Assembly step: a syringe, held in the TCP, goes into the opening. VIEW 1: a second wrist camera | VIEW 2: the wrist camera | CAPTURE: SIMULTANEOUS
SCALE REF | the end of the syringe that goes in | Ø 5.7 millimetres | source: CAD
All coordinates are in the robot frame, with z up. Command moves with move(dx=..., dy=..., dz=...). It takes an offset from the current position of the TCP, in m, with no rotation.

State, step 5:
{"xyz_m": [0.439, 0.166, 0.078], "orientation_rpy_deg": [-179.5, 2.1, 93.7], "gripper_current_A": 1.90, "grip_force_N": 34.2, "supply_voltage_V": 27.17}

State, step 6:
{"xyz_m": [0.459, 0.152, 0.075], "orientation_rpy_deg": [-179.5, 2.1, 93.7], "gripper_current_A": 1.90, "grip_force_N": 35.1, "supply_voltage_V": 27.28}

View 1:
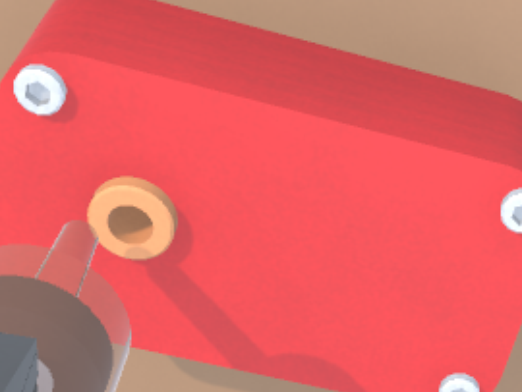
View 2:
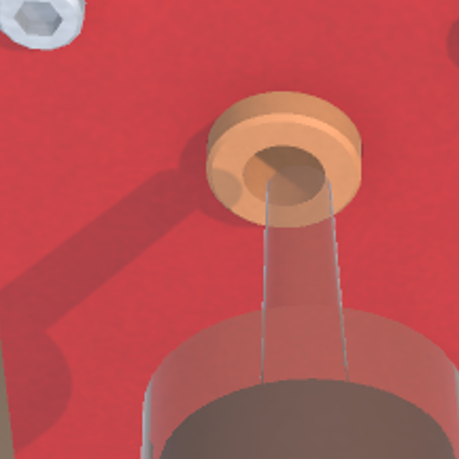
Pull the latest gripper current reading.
1.90 A
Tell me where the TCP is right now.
[0.459, 0.152, 0.075]
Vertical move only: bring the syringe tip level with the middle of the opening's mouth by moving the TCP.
move(dx=0.000, dy=0.000, dz=-0.006)
